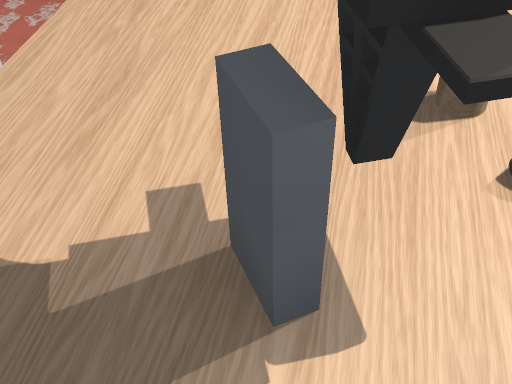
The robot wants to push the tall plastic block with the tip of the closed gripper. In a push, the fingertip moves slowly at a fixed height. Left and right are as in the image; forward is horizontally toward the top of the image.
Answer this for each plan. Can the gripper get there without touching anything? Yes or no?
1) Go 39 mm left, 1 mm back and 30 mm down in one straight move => No
